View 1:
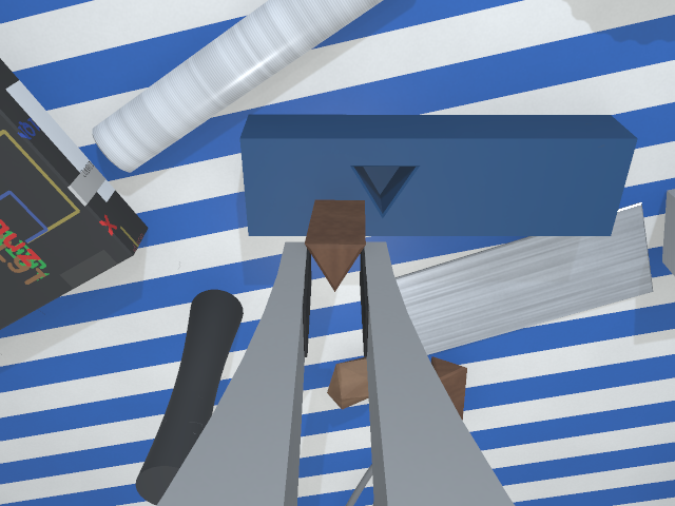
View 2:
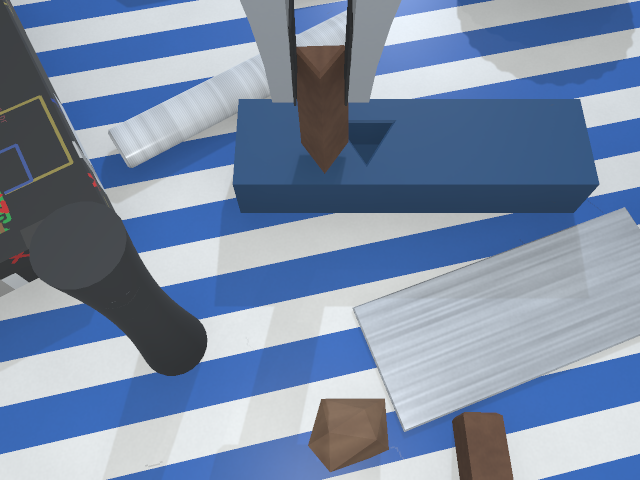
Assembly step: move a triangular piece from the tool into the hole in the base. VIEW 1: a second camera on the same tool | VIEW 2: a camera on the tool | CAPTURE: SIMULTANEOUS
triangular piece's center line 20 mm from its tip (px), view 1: (337, 240)
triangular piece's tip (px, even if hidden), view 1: (339, 212)
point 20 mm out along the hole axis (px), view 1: (390, 221)

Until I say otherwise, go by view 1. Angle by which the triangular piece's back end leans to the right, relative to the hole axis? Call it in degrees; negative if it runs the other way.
-1

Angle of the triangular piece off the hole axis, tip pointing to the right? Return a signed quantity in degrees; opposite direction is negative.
1

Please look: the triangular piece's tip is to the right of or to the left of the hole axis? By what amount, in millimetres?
12 mm left
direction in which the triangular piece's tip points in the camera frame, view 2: [0.04, 0.57, 0.82]

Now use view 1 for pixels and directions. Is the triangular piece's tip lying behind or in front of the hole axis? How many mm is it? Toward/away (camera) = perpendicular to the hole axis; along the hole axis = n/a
6 mm behind

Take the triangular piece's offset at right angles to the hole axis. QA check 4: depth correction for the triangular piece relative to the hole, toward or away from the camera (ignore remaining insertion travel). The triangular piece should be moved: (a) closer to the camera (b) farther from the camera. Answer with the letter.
a
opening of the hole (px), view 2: (365, 135)
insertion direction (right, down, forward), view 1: [0.00, -0.52, 0.85]
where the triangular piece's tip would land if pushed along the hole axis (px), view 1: (339, 209)
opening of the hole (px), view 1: (384, 183)

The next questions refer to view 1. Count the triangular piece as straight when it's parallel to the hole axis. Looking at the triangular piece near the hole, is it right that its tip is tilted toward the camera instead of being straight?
No

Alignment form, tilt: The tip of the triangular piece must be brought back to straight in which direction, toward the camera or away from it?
The tip must be brought back 10° toward the camera.
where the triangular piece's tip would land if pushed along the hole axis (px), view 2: (324, 158)
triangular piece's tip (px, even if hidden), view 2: (324, 154)

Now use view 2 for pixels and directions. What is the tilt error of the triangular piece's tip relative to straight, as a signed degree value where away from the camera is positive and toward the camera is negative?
-10°
